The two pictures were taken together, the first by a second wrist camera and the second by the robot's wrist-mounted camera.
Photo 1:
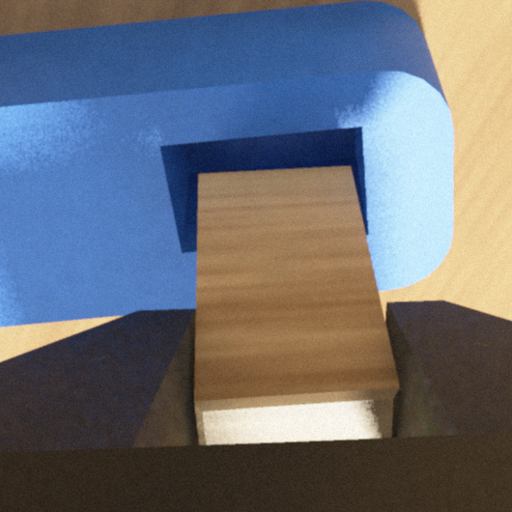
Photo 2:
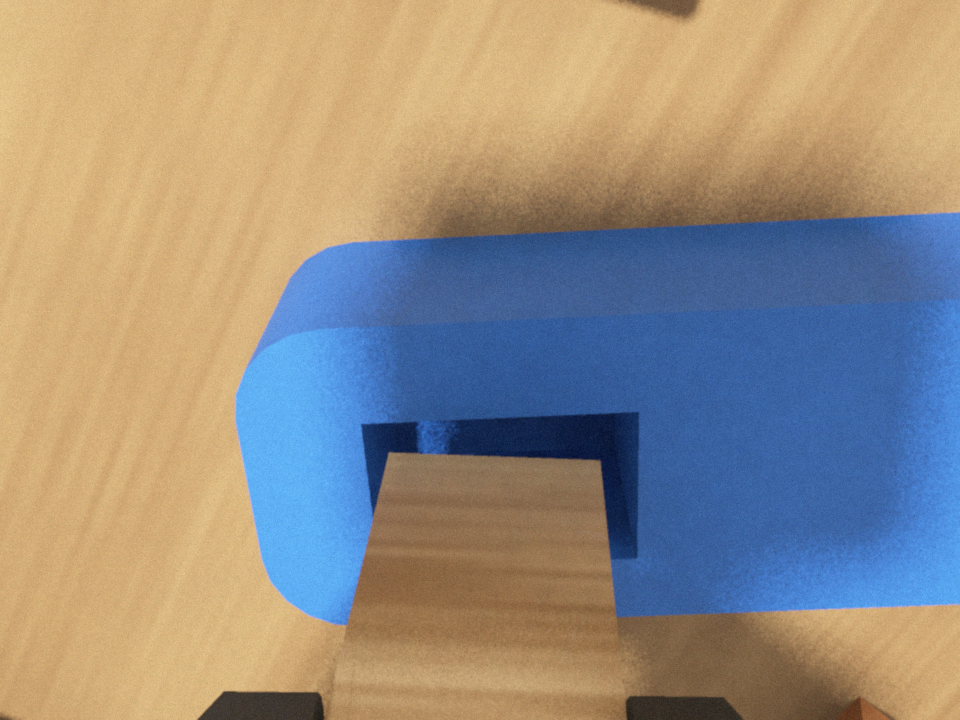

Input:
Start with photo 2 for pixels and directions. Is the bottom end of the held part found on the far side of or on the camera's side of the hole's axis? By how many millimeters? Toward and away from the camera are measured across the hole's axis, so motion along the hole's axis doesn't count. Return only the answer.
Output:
Camera's side, 0.4 mm
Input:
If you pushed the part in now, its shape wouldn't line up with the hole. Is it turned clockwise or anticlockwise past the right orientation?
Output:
It's turned clockwise past it.
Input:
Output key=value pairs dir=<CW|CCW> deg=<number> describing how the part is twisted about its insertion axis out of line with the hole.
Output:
dir=CW deg=4
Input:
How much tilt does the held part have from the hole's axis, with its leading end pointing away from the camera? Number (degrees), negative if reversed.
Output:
0
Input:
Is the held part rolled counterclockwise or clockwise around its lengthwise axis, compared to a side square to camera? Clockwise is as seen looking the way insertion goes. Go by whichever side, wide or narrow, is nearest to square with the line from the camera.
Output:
Counterclockwise
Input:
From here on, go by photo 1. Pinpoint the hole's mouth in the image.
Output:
[268, 192]
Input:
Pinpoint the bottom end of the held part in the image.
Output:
[276, 201]
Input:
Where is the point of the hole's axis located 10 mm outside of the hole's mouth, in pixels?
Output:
[269, 239]
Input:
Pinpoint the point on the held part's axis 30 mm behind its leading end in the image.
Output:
[292, 367]
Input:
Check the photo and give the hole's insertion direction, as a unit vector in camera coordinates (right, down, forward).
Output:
[-0.06, -0.62, 0.78]
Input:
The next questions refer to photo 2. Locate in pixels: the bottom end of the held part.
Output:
[493, 498]
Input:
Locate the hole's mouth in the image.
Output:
[503, 493]
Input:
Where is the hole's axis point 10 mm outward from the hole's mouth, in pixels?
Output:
[504, 564]
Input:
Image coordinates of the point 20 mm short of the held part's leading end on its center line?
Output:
[482, 664]
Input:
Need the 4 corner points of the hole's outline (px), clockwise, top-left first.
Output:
[360, 424], [639, 411], [637, 558], [379, 568]
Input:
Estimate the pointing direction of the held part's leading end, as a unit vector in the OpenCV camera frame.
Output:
[0.04, -0.45, 0.89]
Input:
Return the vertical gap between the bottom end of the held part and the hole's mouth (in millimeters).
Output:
1.4 mm
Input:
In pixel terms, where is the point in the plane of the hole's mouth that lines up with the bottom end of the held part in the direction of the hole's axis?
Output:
[493, 489]
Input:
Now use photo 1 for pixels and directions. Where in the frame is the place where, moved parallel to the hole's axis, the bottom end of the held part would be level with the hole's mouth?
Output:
[275, 195]
